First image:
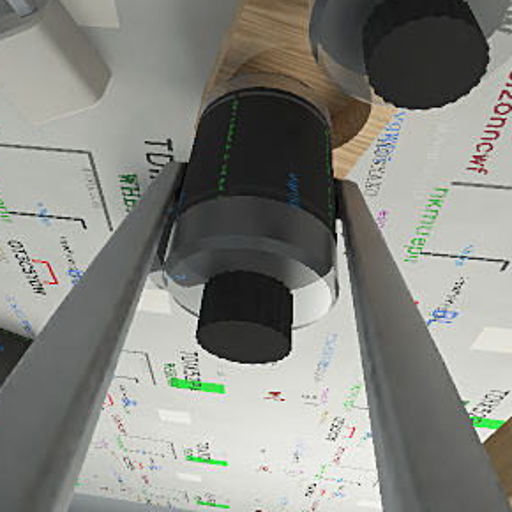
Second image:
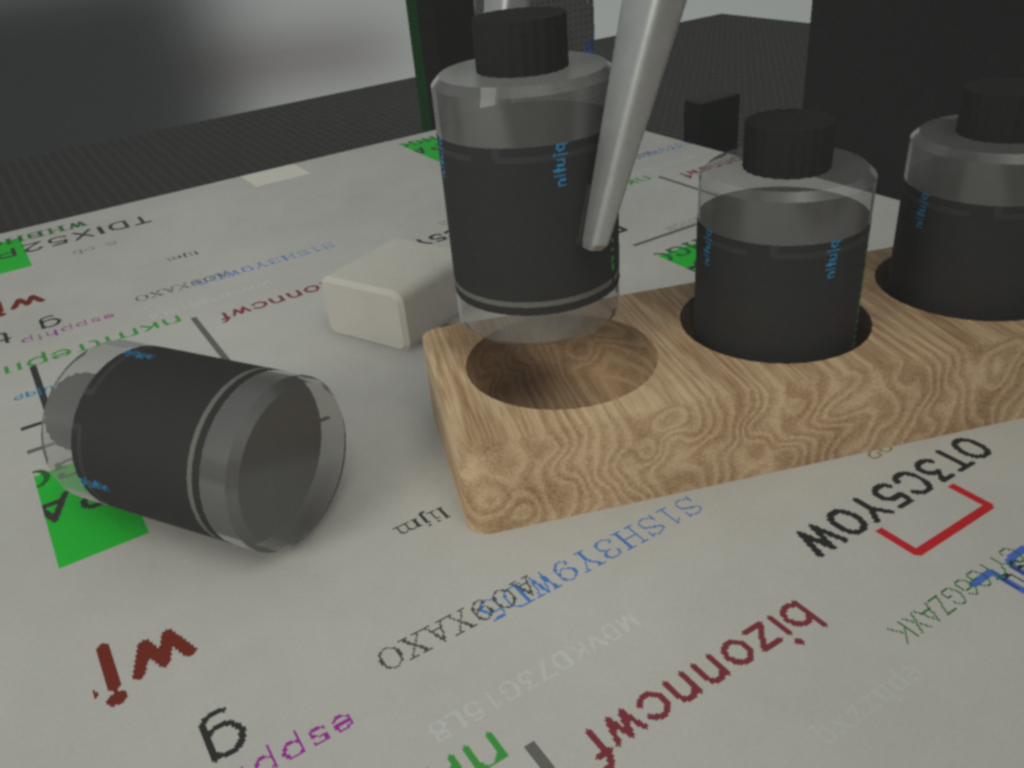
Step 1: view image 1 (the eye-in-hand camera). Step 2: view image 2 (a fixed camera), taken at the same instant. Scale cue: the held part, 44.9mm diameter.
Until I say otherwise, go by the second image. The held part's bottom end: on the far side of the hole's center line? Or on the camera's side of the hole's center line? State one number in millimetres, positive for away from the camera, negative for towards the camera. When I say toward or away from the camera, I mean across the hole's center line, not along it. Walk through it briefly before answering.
The second image: leading end at (539, 311), hole at (561, 357)
The first image: leading end at (265, 119), hole at (296, 105)
Let g be the gap along the axis, d the offset away from the second image's camera, and s the offset to the right in the second image
s ≈ -5.2 mm
In the second image it looks 13.4 mm out along the axis: 0.87 g + 0.49 d + 0.01 s = 13.4
In the first image it looks 5.2 mm out along the axis: 0.65 g - 0.46 d - 0.61 s = 5.2
Solving: g = 10.0 mm, d = 9.7 mm
Answer: 9.7

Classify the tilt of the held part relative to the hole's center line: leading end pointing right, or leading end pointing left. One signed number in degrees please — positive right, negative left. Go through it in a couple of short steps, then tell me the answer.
Leading end at (539, 311)
50 mm back along its center line: (526, 131)
If it were straight, that would be at (526, 131)
The difference has a component of 0.0 px left
At about 4.0 px/mm, that's 0.0 / 4.0 = 0.0 mm
Its back end leans asin(0.0 / 50) = 0° that way
Answer: 0

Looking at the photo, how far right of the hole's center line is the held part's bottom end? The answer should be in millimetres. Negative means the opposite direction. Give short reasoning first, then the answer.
Leading end at (539, 311), hole at (561, 357)
Gap along the axis ≈ 10.0 mm
Pushed straight in, it lands at (541, 342)
Its miss has a component of 18.5 px left
Scale that way ≈ 3.56 px/mm
Offset = 18.5 / 3.56 = 5.2 mm
Answer: -5.2

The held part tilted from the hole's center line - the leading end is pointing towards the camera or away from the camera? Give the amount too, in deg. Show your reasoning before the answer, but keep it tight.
If it were straight, the held part would be seen about 64° from end-on
It's seen about 64° from end-on
Its back end leans 64 - 64 = 0°
Answer: 0 degrees
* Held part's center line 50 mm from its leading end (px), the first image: (253, 242)
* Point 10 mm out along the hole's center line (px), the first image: (296, 124)
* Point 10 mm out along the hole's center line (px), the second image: (559, 325)
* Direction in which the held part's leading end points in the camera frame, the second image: [0.08, 0.85, 0.51]
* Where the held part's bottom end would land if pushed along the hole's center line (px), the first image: (266, 101)

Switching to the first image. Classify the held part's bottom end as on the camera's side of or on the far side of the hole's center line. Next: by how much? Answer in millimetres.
Camera's side, 1.2 mm
